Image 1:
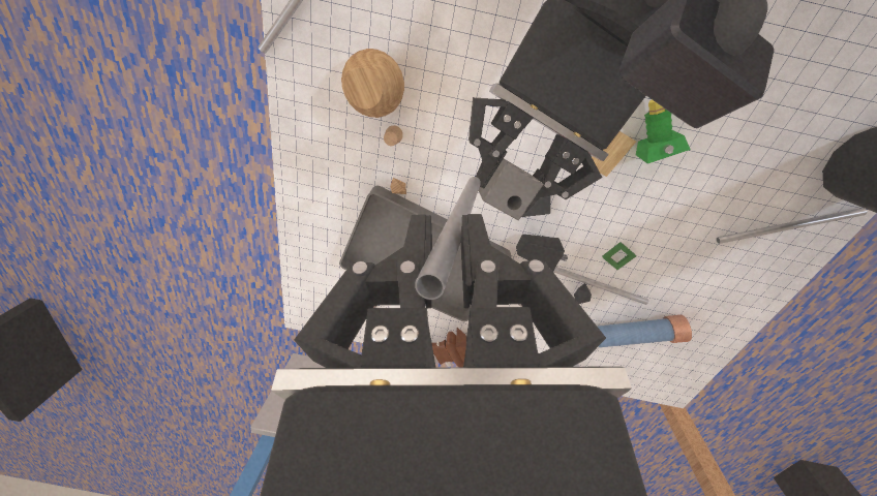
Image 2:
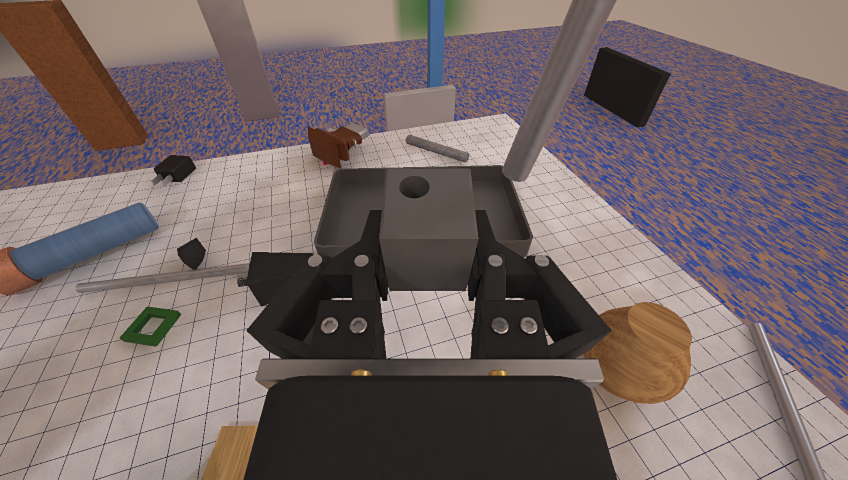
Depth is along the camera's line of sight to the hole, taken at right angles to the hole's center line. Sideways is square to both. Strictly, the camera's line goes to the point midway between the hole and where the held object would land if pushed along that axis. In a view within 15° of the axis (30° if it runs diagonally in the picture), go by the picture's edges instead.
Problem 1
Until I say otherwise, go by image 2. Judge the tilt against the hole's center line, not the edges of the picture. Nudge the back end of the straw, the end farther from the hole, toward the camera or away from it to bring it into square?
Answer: Toward the camera
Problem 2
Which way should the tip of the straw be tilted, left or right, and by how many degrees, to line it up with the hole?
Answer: Right, 7.7 degrees
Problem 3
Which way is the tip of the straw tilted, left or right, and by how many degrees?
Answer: Left, 7.7 degrees
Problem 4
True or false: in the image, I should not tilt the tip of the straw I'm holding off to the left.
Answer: True
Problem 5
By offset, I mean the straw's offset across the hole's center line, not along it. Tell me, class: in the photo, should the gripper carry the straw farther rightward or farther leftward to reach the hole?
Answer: It should carry it farther leftward.
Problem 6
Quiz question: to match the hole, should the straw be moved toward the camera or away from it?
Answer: Toward it
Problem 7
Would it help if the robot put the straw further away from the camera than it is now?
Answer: No
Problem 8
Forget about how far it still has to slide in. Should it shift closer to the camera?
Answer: Yes
